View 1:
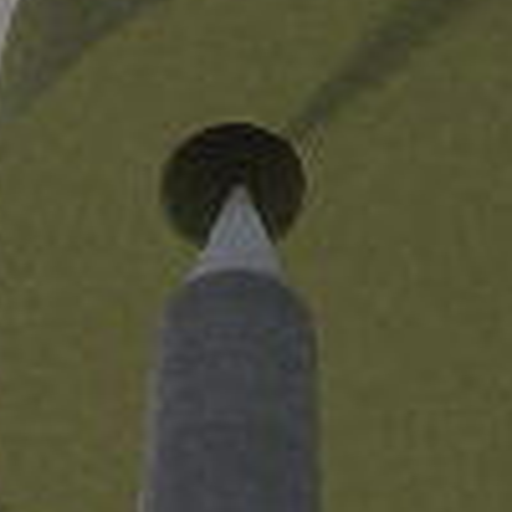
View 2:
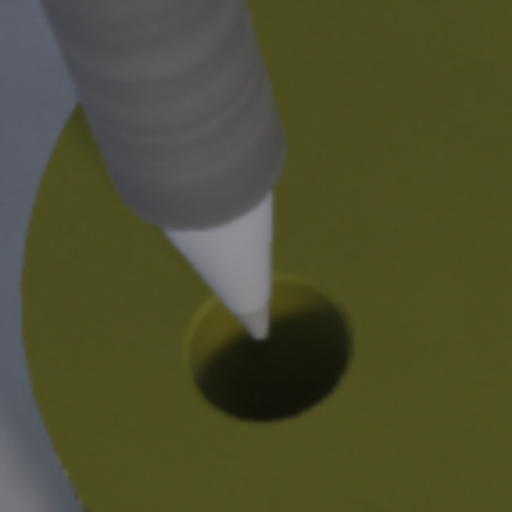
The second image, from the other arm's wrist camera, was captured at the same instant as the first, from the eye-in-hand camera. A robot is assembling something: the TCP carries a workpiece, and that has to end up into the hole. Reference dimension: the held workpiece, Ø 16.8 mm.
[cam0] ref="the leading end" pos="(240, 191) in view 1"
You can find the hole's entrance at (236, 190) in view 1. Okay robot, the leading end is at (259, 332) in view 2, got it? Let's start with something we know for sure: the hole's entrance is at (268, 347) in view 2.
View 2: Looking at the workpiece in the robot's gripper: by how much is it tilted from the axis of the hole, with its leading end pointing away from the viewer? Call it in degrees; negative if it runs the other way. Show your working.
If it were straight, the workpiece would be seen about 33° from end-on
It's seen about 31° from end-on
Its tail end leans 33 - 31 = 2° toward the viewer, so its leading end points away from the viewer
=> 2
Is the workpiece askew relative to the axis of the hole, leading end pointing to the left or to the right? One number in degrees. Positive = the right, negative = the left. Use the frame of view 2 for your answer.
1
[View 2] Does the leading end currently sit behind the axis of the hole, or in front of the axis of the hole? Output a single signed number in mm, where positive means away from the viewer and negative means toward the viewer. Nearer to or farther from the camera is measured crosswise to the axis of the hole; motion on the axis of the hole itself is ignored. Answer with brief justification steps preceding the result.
View 2: leading end at (259, 332), hole at (268, 347)
View 1: leading end at (240, 191), hole at (236, 190)
Let g be the gap along the axis, d the offset away from view 2's camera, and s the offset to the right in view 2
s ≈ -0.4 mm
In view 2 it looks 1.8 mm out along the axis: 0.53 g + 0.85 d = 1.8
In view 1 it looks 0.2 mm out along the axis: 0.45 g - 0.43 d + 0.78 s = 0.2
Solving: g = 2.0 mm, d = 0.9 mm
=> 0.9
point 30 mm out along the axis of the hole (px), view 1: (240, 315)
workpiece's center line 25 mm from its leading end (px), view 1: (237, 294)
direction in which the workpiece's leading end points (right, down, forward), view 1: [-0.06, -0.46, 0.89]
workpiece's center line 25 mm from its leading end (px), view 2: (216, 207)
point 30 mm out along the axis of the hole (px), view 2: (220, 189)
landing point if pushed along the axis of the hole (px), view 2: (262, 342)
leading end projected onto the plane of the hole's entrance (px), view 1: (240, 184)
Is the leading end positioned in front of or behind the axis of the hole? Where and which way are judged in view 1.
in front
